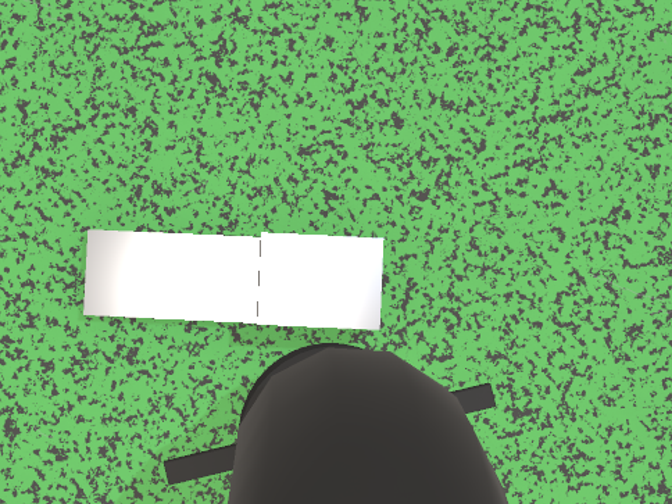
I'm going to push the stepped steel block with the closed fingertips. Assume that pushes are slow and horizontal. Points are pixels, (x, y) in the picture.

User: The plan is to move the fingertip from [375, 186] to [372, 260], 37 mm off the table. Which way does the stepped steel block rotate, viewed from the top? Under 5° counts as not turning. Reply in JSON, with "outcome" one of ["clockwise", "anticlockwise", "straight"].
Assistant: {"outcome": "clockwise"}
